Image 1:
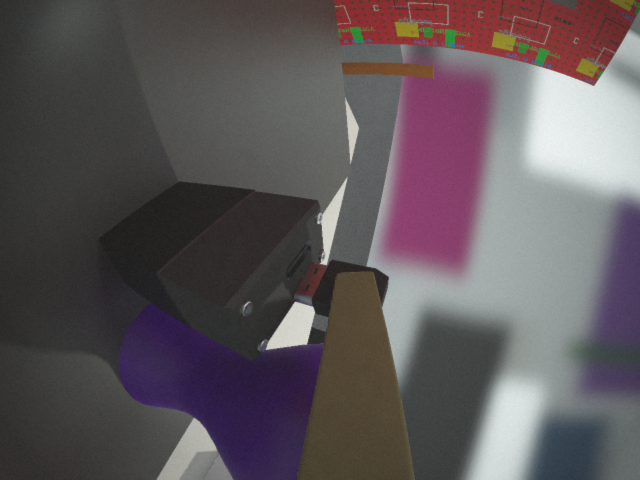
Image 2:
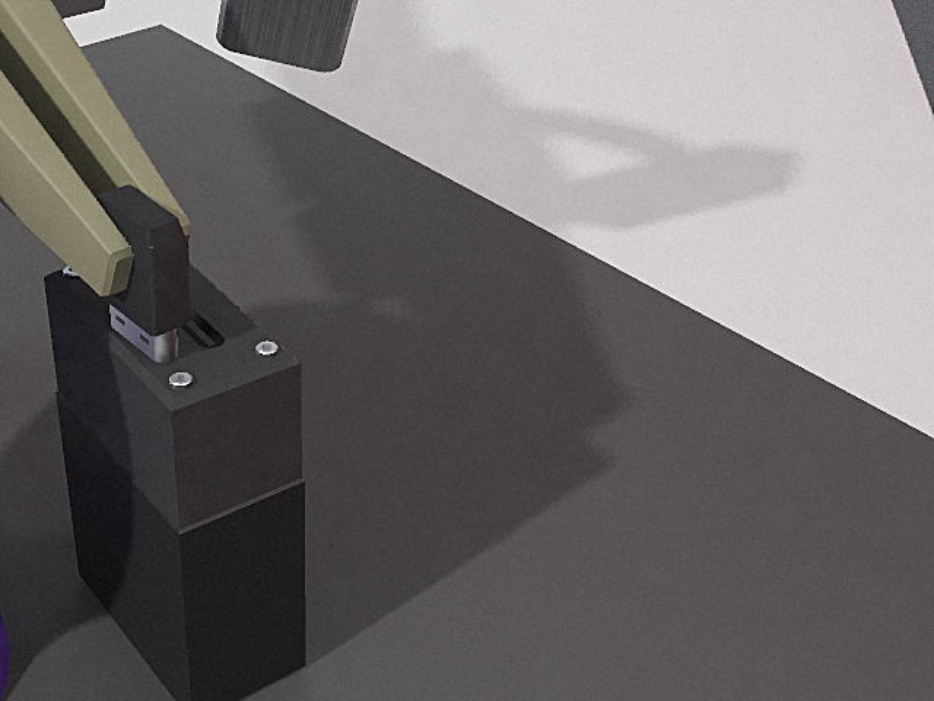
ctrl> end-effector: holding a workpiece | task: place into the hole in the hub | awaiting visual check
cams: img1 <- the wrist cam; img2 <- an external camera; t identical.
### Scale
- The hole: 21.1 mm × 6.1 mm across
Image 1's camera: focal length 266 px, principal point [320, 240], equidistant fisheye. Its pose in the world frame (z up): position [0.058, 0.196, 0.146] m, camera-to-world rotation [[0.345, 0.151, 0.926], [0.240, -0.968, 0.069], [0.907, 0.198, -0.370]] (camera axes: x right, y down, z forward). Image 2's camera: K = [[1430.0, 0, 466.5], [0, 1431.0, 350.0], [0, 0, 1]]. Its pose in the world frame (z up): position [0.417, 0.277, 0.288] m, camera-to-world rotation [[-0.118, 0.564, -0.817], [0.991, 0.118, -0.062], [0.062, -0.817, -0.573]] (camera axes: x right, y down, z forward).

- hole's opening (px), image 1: [299, 259]
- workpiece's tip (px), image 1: [304, 281]
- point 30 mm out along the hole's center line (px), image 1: [372, 277]
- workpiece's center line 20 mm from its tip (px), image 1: [348, 292]
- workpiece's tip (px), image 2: [143, 340]
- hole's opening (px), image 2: [194, 324]
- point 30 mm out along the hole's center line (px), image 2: [187, 210]
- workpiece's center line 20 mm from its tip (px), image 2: [140, 264]
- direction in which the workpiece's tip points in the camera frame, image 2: [-0.10, 0.81, 0.58]
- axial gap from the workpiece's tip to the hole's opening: 0.5 mm
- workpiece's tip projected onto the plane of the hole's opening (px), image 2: [144, 342]
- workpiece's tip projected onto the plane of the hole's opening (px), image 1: [303, 281]
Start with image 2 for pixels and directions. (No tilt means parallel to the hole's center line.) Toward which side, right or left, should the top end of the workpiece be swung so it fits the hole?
left
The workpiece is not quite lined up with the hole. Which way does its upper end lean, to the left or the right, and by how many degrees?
To the right, 2°
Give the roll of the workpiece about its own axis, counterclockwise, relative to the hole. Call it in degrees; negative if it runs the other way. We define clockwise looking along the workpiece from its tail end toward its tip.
7
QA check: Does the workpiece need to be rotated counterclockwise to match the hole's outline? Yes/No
No
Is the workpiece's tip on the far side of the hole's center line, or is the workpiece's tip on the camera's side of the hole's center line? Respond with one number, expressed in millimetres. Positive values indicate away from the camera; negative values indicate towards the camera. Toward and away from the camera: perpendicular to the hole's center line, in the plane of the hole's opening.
-5.7
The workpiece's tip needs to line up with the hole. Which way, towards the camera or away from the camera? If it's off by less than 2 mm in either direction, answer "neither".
away
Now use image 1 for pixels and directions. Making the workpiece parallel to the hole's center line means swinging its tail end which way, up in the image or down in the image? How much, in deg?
down, 2°
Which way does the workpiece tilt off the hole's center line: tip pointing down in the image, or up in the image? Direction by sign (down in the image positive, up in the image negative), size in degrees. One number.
2
